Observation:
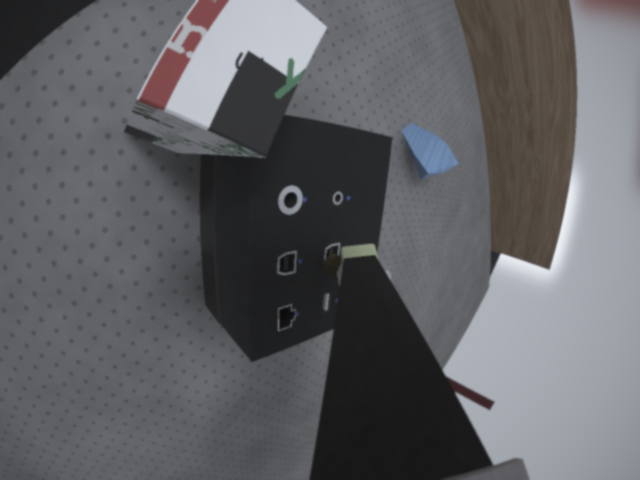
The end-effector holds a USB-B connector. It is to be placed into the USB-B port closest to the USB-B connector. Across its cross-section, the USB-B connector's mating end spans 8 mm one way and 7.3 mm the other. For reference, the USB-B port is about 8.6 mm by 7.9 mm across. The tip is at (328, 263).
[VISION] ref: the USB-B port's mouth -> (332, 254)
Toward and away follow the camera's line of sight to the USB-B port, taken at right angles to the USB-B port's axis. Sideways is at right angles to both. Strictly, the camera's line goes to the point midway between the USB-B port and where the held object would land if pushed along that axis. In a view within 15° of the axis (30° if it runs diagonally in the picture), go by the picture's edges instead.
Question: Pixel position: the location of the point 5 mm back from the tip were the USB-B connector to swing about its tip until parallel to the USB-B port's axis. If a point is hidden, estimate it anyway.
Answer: (336, 267)

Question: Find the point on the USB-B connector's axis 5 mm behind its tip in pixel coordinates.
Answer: (336, 267)

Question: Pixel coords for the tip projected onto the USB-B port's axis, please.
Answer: (335, 255)

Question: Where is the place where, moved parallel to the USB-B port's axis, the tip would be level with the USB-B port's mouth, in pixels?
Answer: (324, 261)

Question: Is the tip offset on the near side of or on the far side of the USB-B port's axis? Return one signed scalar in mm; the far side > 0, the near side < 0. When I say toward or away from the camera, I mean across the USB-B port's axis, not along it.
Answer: -2

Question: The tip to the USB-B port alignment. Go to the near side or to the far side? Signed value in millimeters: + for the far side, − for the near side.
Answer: +2

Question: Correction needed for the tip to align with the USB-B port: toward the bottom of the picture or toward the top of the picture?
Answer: Up

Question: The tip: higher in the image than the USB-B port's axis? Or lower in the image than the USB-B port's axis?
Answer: Lower

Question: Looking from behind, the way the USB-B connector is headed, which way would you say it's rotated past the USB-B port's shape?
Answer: Counterclockwise.

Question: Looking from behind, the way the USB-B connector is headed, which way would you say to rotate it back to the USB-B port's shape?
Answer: Clockwise.

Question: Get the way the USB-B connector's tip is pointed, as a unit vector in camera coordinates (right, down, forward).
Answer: [-0.70, -0.27, 0.67]
